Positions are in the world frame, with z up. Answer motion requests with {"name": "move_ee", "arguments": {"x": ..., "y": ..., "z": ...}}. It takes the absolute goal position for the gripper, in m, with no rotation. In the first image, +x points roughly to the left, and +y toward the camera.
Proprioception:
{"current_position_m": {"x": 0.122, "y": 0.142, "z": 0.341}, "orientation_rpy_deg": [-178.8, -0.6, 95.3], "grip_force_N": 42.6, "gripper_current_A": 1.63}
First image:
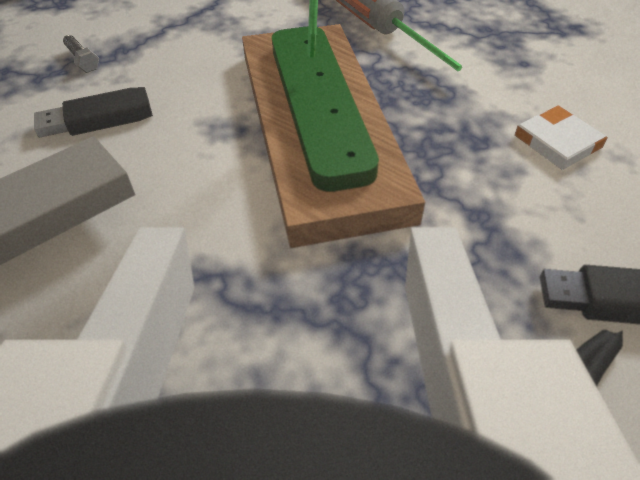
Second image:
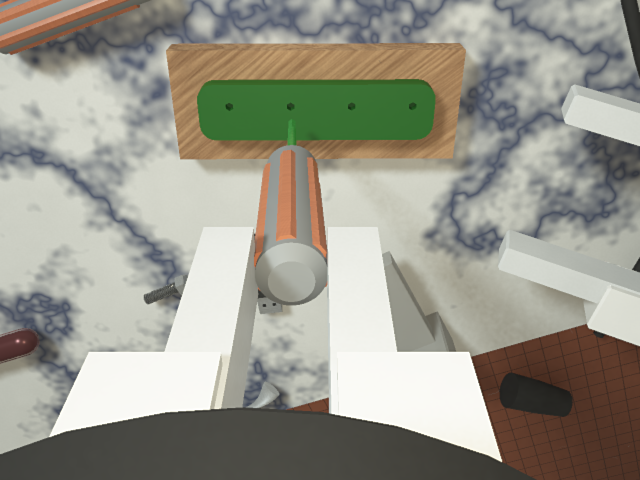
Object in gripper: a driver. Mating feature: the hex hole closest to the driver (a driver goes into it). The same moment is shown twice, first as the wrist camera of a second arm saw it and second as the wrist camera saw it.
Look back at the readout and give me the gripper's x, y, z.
{"x": 0.122, "y": 0.142, "z": 0.341}

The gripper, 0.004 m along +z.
{"name": "move_ee", "arguments": {"x": 0.122, "y": 0.142, "z": 0.345}}

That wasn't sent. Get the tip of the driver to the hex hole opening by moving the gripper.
{"name": "move_ee", "arguments": {"x": 0.119, "y": 0.141, "z": 0.332}}
